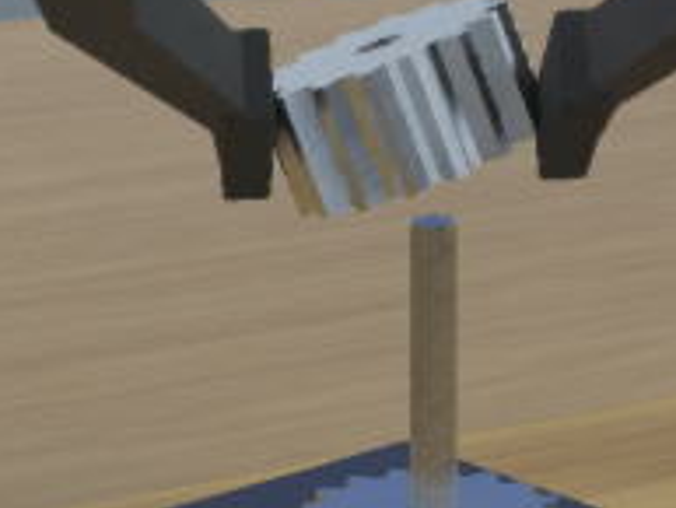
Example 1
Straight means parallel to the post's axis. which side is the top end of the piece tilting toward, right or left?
left
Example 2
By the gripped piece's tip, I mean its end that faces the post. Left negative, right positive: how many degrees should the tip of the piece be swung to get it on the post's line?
-20.5°
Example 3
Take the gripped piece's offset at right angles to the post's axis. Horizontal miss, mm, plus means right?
-1 mm
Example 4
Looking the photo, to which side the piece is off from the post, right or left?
Left
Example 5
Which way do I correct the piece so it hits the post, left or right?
right
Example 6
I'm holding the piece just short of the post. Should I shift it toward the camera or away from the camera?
I should shift it away from the camera.
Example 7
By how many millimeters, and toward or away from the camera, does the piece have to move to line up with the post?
8 mm away from the camera.
